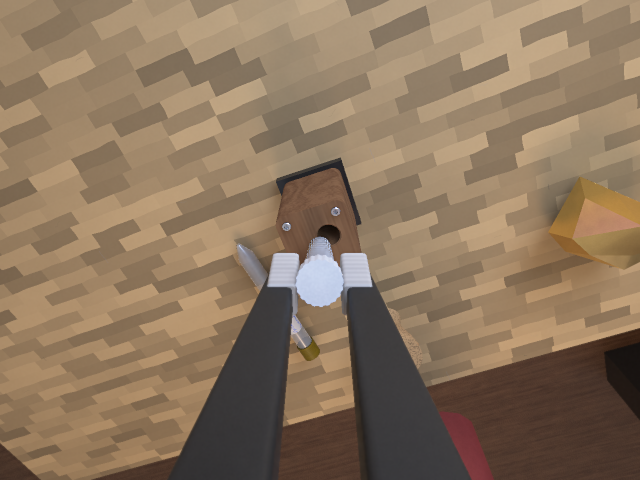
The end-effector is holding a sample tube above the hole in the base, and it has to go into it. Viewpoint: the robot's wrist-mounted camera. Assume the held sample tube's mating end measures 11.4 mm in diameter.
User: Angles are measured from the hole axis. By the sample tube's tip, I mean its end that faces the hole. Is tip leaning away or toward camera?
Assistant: away
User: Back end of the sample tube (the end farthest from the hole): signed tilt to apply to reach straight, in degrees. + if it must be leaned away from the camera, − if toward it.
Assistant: 21°
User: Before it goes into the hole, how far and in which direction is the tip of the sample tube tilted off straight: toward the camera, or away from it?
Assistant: 21° away from the camera
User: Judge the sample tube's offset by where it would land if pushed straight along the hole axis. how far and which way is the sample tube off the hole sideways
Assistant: 4.6 mm left
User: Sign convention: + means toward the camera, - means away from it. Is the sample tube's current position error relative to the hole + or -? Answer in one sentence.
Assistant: The error is -.
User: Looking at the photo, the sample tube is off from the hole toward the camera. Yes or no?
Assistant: No
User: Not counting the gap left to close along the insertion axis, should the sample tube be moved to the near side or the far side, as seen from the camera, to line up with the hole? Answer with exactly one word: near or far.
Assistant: near
